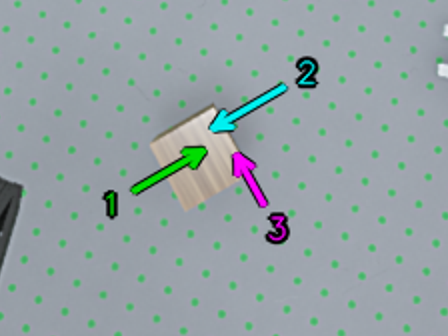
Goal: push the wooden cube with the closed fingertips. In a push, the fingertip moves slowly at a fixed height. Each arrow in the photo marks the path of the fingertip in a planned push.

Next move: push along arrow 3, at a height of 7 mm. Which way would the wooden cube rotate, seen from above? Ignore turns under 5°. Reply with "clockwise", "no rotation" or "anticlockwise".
anticlockwise
